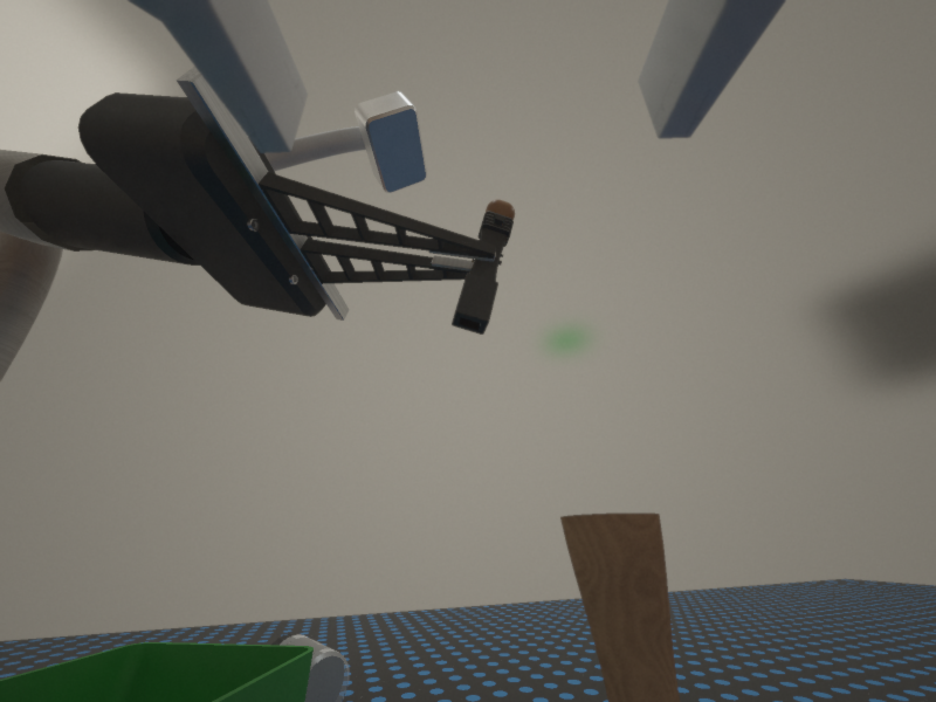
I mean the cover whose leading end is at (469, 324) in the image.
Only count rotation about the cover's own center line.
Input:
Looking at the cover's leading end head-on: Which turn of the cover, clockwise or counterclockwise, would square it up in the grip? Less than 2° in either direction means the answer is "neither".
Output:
counterclockwise

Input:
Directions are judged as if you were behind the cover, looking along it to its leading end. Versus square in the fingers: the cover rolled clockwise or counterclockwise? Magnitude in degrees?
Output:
counterclockwise, 14°
